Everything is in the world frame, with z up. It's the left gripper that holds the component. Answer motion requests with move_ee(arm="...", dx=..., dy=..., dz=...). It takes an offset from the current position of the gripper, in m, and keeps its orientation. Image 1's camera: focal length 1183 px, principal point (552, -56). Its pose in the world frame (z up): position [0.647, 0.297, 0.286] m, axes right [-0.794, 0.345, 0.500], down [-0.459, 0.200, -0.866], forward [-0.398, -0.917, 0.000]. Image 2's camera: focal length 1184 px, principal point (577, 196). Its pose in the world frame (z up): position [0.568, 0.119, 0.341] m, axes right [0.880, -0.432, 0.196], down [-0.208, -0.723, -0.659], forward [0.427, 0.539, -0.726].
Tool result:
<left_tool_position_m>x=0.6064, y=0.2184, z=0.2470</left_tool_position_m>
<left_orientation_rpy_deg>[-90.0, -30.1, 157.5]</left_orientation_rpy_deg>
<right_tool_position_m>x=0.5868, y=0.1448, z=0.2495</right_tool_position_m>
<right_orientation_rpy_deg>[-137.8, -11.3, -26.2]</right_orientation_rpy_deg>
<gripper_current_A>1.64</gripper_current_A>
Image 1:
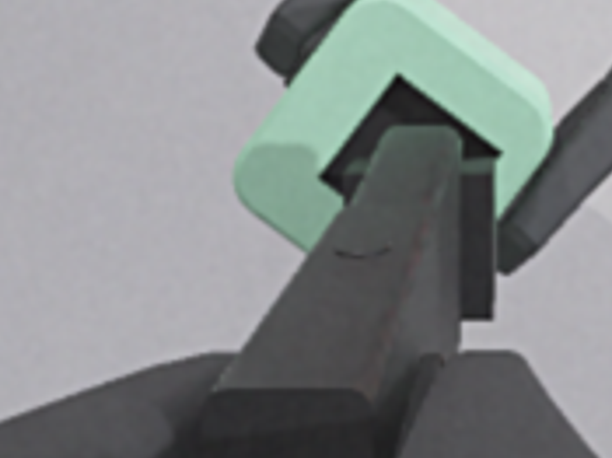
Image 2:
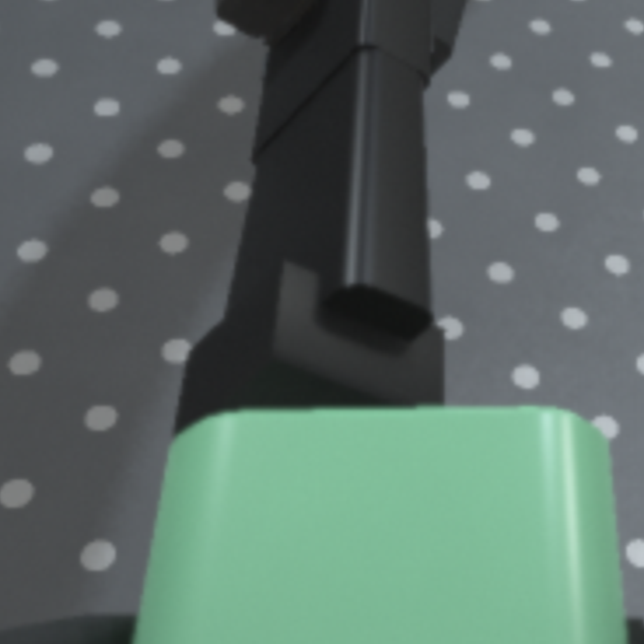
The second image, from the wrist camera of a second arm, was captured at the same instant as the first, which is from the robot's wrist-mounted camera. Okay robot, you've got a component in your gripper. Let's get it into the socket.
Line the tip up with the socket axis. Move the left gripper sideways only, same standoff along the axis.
move_ee(arm="left", dx=0.0049, dy=-0.0020, dz=0.0034)

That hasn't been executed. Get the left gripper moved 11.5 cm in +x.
move_ee(arm="left", dx=0.1150, dy=0.0000, dz=0.0000)
